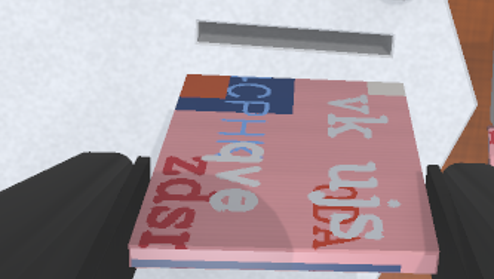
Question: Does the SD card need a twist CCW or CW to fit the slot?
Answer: It needs a 2° twist CW.
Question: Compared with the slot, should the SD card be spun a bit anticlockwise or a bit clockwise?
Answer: clockwise
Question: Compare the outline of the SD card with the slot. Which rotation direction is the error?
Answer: Counterclockwise
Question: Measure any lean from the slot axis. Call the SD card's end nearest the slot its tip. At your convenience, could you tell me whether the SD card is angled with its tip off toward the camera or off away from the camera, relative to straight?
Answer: Toward
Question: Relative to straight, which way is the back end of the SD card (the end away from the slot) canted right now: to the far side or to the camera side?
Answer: Far side
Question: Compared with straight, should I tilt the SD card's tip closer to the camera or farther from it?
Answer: Farther from the camera.
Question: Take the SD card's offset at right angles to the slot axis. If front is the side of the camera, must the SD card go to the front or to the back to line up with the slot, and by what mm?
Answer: To the front, 2 mm.
